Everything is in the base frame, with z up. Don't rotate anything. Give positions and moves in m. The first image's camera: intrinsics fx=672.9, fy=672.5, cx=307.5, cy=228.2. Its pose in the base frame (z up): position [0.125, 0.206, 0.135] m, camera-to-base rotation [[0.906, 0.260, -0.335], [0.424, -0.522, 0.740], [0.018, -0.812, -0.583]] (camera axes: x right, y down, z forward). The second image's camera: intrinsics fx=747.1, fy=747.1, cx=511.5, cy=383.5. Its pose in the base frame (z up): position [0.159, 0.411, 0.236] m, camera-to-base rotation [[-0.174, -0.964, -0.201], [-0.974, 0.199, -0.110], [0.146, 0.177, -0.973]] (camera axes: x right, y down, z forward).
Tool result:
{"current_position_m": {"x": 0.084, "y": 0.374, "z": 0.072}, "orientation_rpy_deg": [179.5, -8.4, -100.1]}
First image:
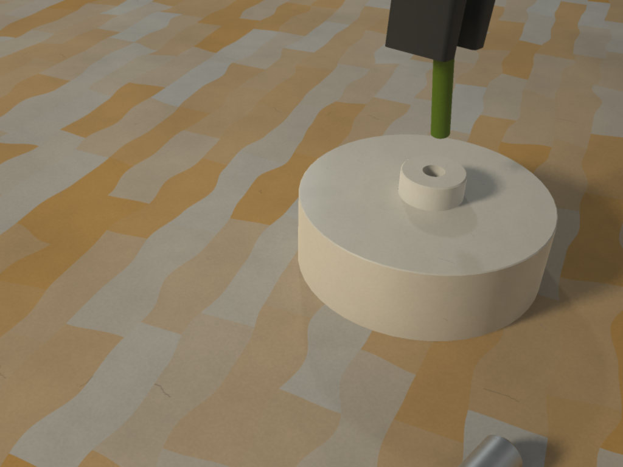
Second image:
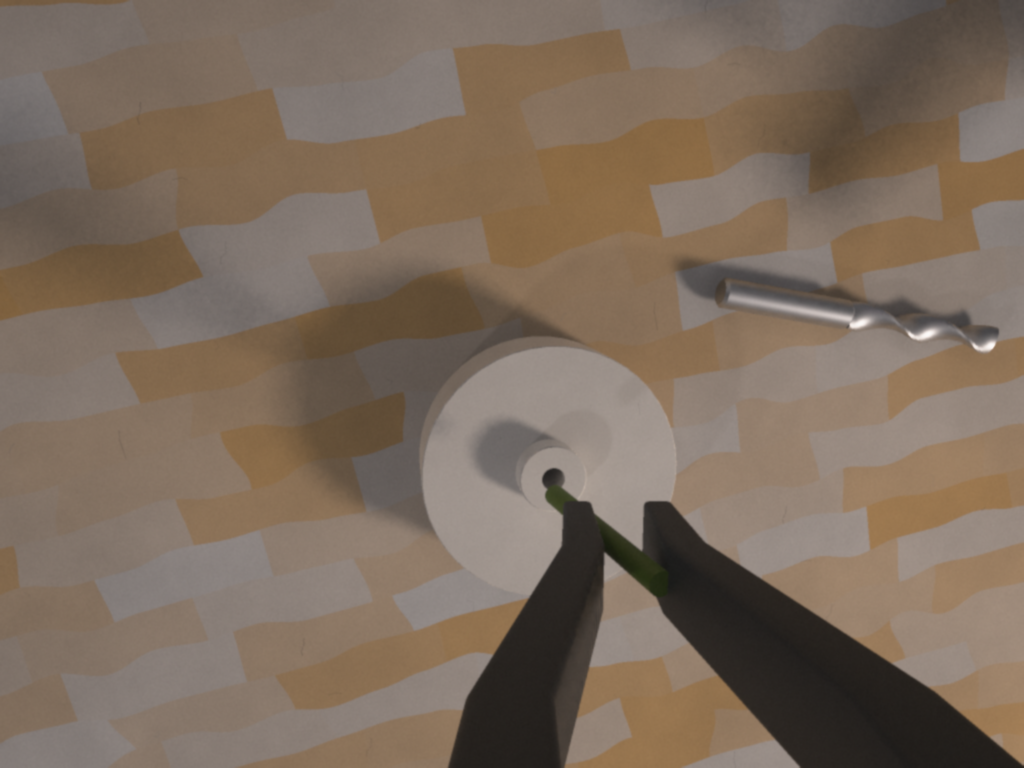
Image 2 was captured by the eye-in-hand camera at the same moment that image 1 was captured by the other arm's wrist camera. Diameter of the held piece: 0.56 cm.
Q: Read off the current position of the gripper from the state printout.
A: {"x": 0.084, "y": 0.374, "z": 0.072}
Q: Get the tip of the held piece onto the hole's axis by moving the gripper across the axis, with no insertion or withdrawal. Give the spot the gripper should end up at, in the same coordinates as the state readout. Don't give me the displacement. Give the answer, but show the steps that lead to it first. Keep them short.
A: Now at {"x": 0.084, "y": 0.374, "z": 0.072}
Move by {"x": 0.000, "y": -0.002, "z": 0.000}
x: 0.084 + 0.000 = 0.084
y: 0.374 - 0.002 = 0.372
z: 0.072 + 0.000 = 0.072
=> {"x": 0.084, "y": 0.372, "z": 0.072}
